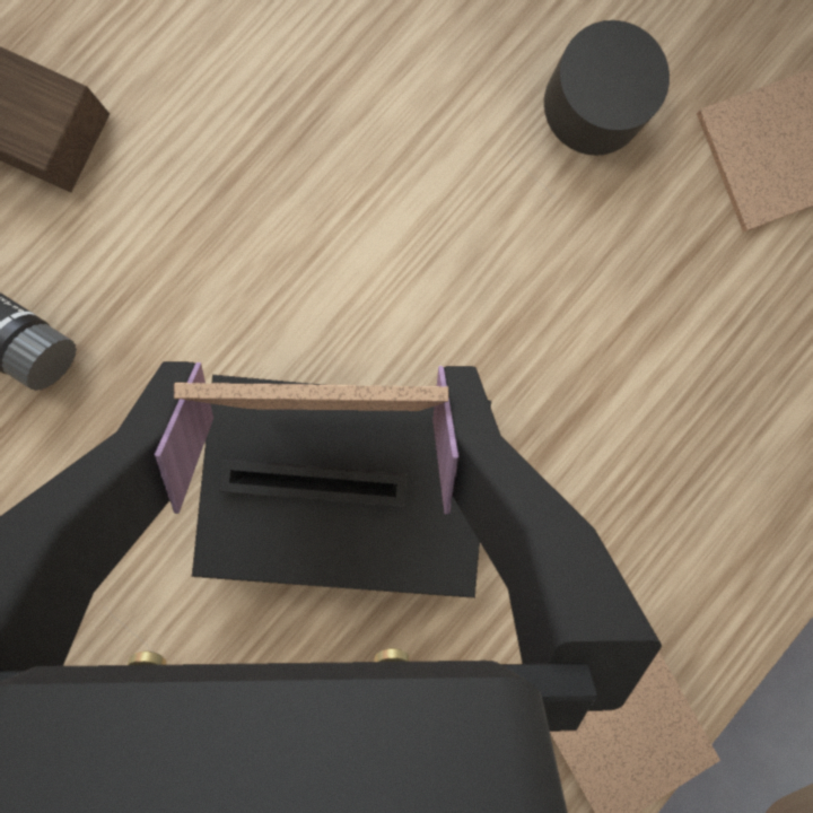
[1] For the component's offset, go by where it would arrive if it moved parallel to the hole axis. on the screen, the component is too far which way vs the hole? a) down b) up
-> b
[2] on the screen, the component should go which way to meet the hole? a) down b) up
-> a
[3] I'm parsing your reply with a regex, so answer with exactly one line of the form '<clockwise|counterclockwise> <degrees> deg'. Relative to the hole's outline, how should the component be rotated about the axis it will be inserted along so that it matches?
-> clockwise 4.6 deg
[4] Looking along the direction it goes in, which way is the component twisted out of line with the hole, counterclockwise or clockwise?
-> It's twisted 4.6° counterclockwise out of line.
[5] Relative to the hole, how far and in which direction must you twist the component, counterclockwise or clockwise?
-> Twist it 4.6° clockwise.
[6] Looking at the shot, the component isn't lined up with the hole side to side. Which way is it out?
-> Right
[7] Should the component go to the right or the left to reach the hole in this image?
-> The left
